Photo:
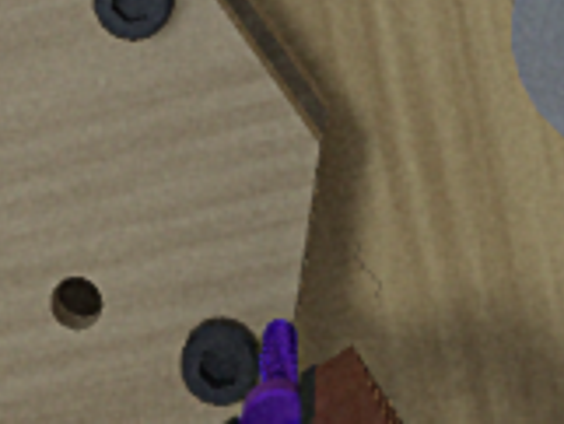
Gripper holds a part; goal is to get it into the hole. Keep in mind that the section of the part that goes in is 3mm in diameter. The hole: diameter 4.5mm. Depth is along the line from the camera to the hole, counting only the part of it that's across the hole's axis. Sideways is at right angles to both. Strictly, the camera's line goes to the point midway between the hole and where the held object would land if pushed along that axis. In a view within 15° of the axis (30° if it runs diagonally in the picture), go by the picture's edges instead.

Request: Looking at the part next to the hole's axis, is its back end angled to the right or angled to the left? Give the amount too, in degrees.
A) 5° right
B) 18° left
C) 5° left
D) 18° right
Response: A
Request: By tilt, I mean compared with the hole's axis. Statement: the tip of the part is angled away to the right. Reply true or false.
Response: false
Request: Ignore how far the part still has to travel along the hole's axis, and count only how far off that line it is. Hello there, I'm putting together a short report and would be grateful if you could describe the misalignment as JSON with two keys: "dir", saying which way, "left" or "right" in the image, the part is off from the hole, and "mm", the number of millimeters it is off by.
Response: {"dir": "right", "mm": 16.8}
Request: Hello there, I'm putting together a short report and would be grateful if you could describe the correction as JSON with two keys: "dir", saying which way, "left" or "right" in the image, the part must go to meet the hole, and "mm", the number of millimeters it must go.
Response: {"dir": "left", "mm": 16.8}
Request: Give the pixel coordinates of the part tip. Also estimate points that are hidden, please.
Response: (280, 335)
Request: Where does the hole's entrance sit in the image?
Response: (76, 303)
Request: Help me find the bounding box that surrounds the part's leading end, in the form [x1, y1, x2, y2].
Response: [262, 317, 298, 353]
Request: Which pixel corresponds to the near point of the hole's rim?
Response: (86, 278)
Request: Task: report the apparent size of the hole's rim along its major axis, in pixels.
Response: 54
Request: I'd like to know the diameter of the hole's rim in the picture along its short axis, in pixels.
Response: 52
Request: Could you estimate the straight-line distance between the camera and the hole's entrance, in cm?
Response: 15.7 cm
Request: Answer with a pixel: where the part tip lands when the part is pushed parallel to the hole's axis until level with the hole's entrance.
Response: (280, 334)
